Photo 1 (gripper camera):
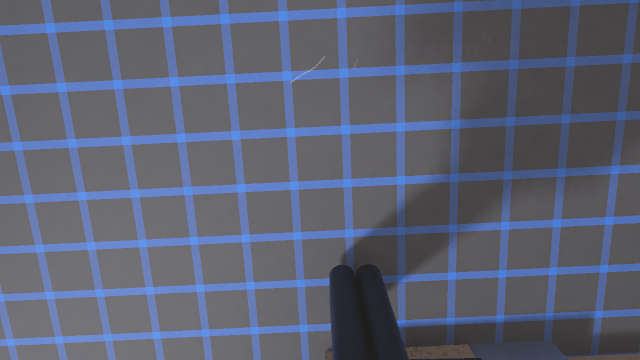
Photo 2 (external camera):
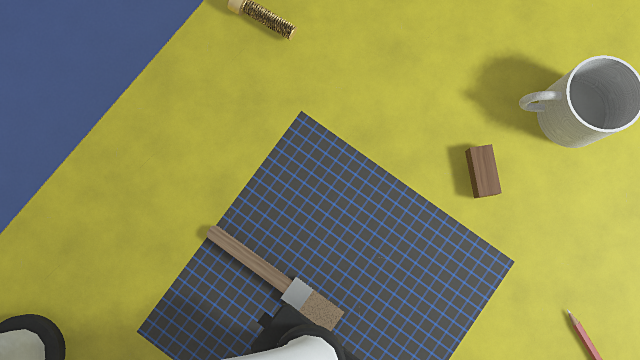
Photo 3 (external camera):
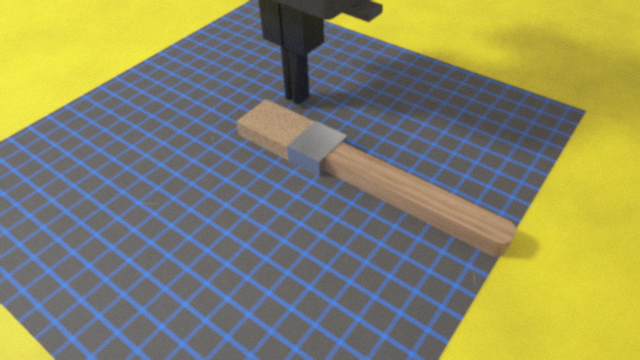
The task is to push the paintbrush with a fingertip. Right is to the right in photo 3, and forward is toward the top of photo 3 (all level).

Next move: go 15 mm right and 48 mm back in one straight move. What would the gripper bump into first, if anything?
The paintbrush
